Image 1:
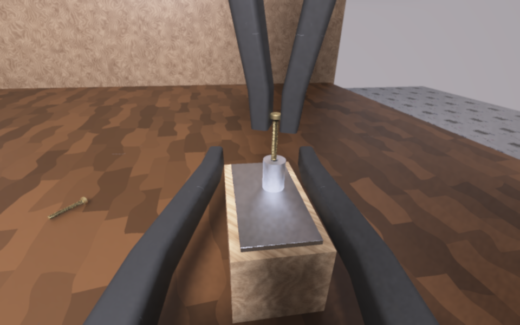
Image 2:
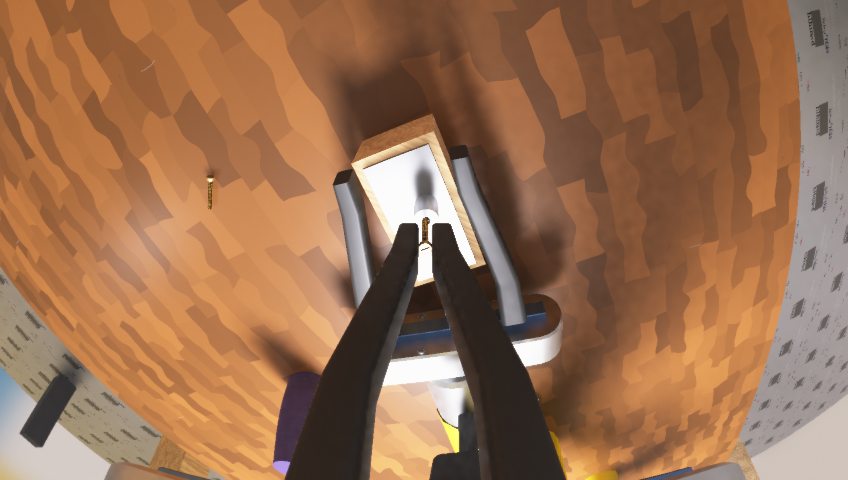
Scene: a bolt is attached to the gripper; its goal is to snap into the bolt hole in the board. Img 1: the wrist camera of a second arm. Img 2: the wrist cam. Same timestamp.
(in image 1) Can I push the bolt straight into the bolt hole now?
Yes. It's lined up and straight, so slide it straight in.
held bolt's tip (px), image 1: (273, 159)
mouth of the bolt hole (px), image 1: (274, 159)
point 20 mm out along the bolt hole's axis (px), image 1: (276, 122)
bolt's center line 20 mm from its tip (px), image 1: (275, 122)
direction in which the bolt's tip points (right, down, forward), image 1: [-0.02, 0.89, 0.46]
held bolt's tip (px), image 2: (425, 220)
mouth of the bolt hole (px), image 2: (426, 220)
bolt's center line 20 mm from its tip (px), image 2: (425, 243)
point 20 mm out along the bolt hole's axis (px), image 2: (426, 243)
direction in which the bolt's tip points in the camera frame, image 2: [0.00, -0.54, 0.84]
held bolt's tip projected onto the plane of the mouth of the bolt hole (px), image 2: (425, 220)
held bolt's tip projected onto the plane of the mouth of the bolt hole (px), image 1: (273, 159)
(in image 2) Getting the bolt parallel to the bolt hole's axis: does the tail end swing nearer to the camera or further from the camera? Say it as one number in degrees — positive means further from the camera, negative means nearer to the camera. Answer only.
0.0
